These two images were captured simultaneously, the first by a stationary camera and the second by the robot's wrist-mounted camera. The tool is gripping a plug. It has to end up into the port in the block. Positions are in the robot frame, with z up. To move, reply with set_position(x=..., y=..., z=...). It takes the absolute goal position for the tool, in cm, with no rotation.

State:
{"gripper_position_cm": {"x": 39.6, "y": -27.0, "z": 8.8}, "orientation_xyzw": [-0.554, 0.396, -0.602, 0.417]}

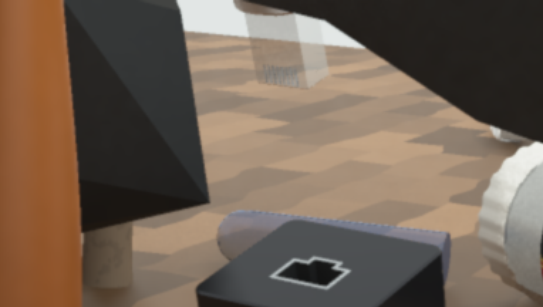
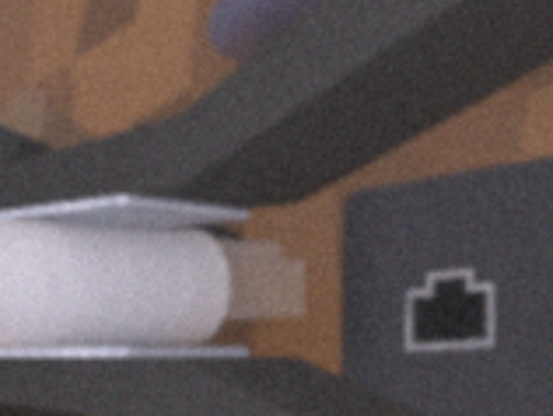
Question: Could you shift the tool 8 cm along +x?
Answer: set_position(x=47.6, y=-27.0, z=8.8)
